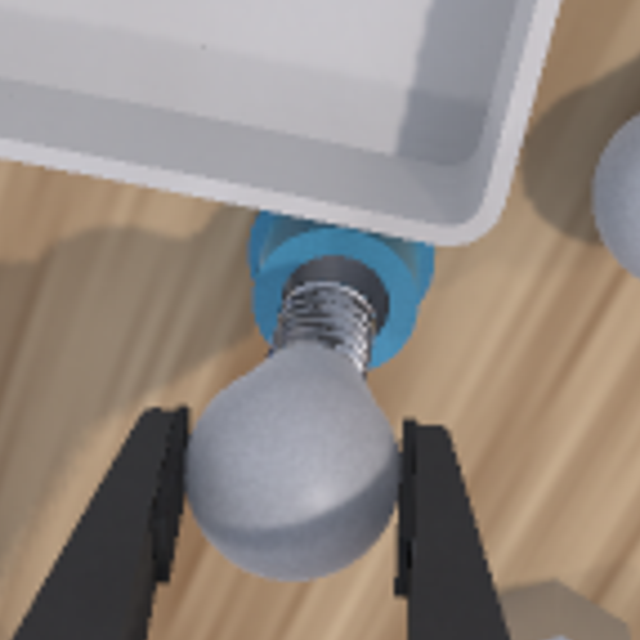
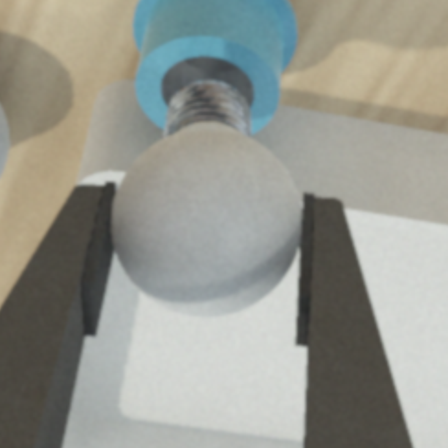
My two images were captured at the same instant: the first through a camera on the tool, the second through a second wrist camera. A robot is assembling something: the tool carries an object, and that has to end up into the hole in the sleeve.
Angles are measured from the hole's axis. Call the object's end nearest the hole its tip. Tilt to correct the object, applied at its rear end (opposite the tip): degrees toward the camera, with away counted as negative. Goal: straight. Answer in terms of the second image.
-13°
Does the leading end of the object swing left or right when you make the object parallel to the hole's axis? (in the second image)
Right
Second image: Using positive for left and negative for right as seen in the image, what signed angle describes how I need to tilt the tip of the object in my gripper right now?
-3°
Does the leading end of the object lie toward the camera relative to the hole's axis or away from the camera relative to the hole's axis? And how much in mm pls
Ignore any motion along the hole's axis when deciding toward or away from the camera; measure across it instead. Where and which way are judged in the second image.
Away, 0.4 mm
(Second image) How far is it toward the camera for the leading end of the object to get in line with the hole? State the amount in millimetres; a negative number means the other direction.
0.4
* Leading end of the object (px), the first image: (328, 316)
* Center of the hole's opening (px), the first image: (335, 304)
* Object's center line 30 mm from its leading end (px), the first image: (287, 498)
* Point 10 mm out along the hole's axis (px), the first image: (329, 343)
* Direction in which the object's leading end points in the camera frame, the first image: [0.06, -0.67, 0.74]
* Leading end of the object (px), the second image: (208, 114)
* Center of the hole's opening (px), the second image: (207, 91)
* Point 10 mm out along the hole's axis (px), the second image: (201, 140)
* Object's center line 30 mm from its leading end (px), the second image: (207, 240)
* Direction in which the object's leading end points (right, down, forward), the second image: [-0.11, -0.53, 0.84]
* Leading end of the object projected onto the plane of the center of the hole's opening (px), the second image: (211, 94)
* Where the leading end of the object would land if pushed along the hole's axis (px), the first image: (331, 300)
